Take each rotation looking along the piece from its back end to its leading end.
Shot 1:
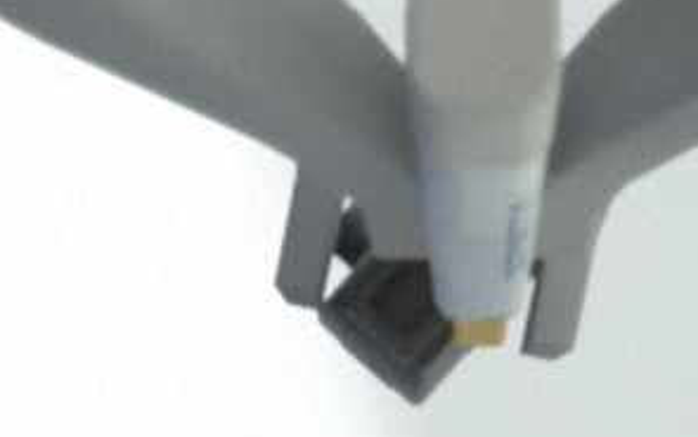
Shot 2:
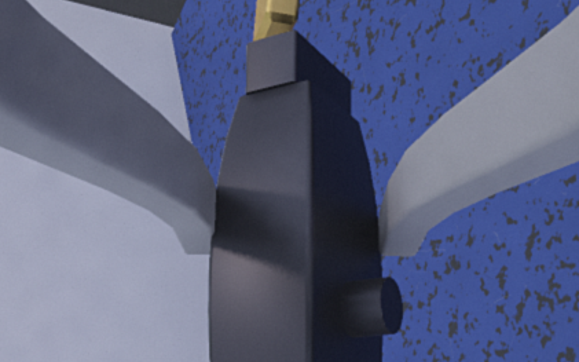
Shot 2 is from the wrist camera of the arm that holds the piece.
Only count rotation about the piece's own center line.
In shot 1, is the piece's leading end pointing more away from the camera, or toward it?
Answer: Toward
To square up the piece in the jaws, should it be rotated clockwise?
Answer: Yes
